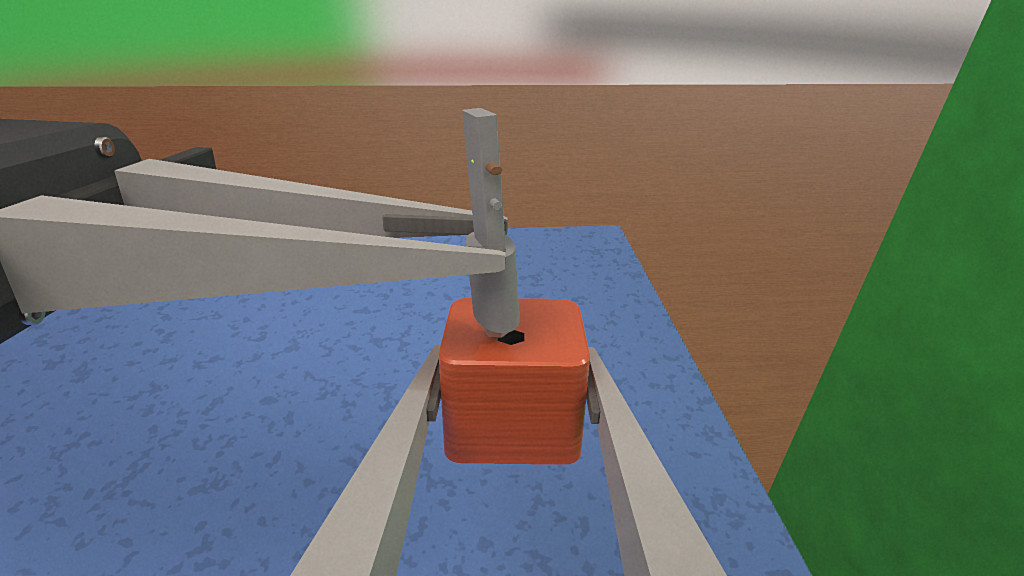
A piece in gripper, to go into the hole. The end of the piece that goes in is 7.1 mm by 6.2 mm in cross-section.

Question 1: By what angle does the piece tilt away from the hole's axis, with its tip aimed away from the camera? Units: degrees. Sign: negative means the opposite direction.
+1
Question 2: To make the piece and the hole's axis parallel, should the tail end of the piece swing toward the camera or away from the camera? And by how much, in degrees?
Away, 1 deg
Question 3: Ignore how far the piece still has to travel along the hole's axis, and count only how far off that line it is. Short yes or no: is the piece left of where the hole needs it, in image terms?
Yes
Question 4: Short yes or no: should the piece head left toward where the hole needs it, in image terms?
No
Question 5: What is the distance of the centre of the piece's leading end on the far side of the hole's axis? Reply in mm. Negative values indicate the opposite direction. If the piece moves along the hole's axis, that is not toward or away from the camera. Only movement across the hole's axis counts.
0
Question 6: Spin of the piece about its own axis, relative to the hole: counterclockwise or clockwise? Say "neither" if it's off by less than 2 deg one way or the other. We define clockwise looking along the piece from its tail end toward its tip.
Counterclockwise
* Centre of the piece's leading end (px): (497, 331)
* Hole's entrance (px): (511, 336)
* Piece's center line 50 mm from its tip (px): (480, 133)
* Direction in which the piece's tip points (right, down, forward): [0.05, 0.89, 0.45]
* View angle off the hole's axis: 59 deg
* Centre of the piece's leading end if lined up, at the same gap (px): (511, 330)
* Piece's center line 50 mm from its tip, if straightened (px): (497, 131)
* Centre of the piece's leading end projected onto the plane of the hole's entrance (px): (497, 337)
